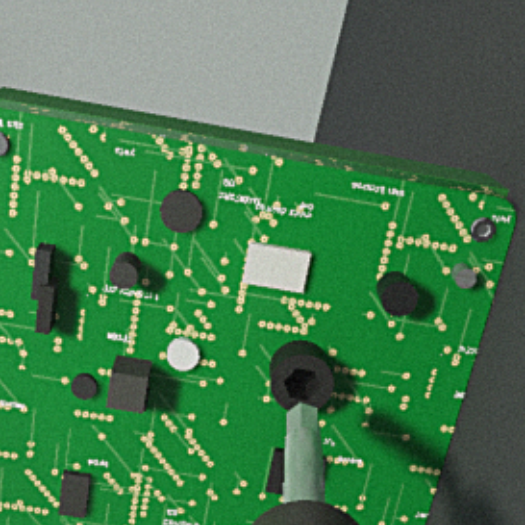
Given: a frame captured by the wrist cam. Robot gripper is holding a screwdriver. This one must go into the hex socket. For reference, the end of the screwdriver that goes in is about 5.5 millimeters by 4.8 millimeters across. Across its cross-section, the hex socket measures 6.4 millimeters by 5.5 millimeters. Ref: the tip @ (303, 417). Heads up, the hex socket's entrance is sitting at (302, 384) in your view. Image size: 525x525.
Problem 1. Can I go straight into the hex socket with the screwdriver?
Not yet. Tilt the screwdriver's rear end 3° to the right, pivoting on its tip. Roll it 9° anticlockwise, as seen from its rear end. Shift the screwdriver 0.6 mm to the right. Then push it straight in.
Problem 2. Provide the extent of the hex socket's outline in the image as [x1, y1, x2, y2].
[284, 368, 319, 400]
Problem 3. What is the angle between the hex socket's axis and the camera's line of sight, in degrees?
22°
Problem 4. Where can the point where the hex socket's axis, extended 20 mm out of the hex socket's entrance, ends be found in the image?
(309, 433)
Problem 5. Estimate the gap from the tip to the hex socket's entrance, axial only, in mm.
13.5 mm
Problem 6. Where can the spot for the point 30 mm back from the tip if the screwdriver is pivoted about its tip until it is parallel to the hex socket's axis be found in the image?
(317, 510)
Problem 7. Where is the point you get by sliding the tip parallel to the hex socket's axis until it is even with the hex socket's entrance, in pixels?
(298, 385)
